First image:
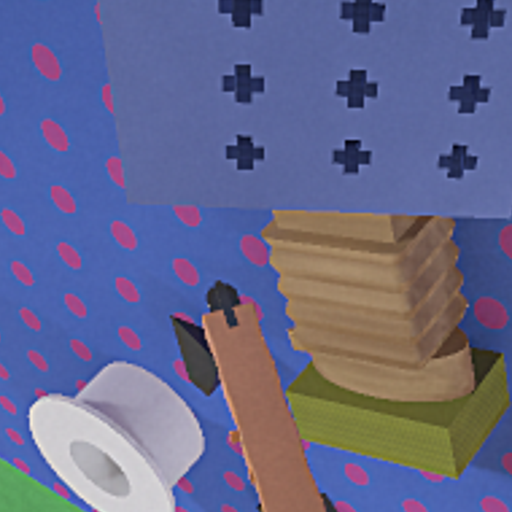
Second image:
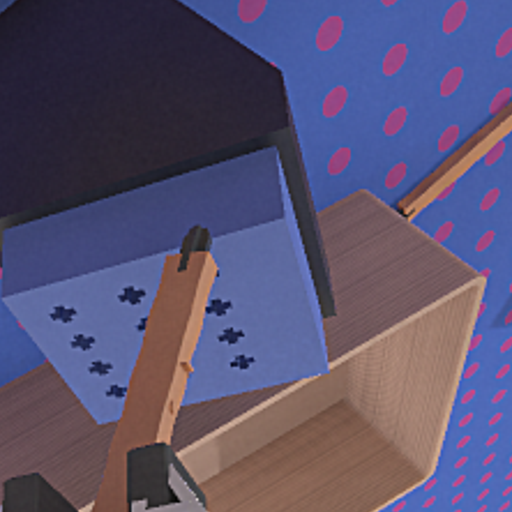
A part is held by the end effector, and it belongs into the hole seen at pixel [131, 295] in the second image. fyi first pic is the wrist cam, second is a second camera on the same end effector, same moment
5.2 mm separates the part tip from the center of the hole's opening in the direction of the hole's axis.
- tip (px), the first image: (218, 287)
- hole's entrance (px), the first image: (351, 157)
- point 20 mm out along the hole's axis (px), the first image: (353, 280)
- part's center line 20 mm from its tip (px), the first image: (259, 410)
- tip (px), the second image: (200, 230)
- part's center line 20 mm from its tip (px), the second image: (166, 350)
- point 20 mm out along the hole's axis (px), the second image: (135, 399)
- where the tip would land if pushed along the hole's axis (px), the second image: (198, 202)
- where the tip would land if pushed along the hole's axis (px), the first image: (220, 258)
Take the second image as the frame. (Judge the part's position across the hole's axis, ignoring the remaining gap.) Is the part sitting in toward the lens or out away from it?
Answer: in
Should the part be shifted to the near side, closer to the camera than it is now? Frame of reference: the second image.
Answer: No
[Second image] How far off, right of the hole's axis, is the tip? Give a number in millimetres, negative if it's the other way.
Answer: 10.9
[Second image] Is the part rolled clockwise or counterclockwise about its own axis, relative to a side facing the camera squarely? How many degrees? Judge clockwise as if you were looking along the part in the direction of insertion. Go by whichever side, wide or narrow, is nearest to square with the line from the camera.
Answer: Hard to tell from this view: probably between 6 degrees counterclockwise and 40 degrees counterclockwise. I'd look again from closer, or from another side.
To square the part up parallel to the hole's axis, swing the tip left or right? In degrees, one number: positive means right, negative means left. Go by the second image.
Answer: -16
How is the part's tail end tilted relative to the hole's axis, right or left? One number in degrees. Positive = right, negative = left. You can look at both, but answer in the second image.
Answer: -16
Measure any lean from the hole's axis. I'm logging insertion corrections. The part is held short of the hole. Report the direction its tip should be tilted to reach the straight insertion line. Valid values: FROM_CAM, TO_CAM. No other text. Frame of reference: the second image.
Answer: FROM_CAM
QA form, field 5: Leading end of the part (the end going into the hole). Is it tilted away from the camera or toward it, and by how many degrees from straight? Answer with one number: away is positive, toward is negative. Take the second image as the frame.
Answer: -3°
